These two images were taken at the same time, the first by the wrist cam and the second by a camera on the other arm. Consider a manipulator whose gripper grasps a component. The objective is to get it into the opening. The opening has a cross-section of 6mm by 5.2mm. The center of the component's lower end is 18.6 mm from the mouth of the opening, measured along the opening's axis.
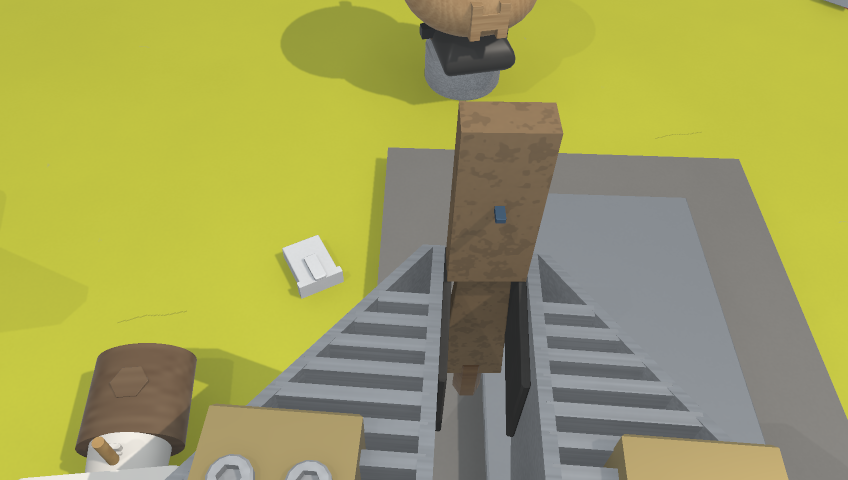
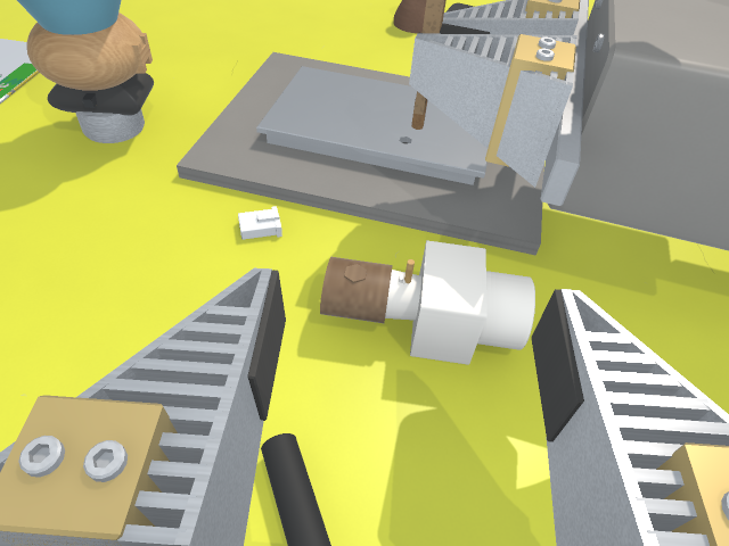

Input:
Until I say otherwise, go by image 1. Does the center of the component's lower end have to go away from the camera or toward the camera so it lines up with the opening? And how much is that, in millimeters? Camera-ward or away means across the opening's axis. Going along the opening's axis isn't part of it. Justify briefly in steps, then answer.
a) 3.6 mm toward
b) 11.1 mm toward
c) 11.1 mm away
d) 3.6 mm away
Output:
Image 1: bottom at [465, 386], opening at [539, 402]
Image 2: bottom at [417, 126], opening at [405, 140]
Let g be the gap along the axis, d the offset away from image 1's camera, and s the offset to the right in image 1
s ≈ -15.2 mm
In image 1 it looks -2.6 mm out along the axis: 0.47 g + 0.88 d + 0.1 s = -2.6
In image 2 it looks 5.5 mm out along the axis: 0.84 g + 0.22 d + 0.5 s = 5.5
Solving: g = 18.5 mm, d = -11.1 mm
Answer: c
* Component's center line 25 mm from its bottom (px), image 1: [477, 315]
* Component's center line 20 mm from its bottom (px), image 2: [424, 78]
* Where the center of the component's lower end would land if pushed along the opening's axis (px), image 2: [411, 166]
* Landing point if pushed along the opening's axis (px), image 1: [458, 426]
